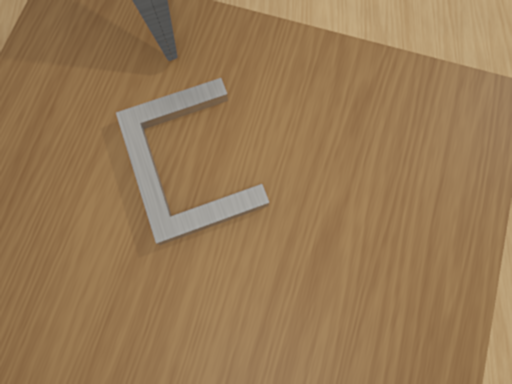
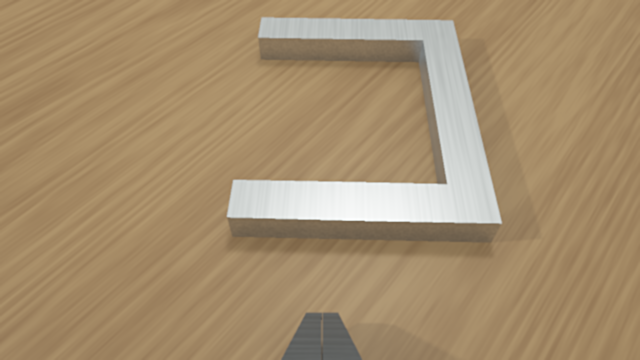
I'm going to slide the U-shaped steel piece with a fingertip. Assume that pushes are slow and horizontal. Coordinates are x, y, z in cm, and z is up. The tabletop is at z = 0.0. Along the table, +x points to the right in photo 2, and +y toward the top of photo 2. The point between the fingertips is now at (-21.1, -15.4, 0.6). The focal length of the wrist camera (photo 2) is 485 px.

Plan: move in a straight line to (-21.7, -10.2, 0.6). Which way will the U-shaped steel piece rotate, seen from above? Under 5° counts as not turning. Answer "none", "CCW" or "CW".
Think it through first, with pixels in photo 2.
The push goes from (322, 327) to (304, 182).
In photo 2, it goes mostly up.
The center of mass is at (387, 113).
The push's line passes left of the center of mass.
Pushing up, left of the center of mass, turns it clockwise.
Answer: CW

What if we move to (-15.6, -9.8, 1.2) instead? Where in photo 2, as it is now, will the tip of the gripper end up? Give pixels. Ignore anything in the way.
(483, 164)

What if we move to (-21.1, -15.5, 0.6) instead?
(322, 332)
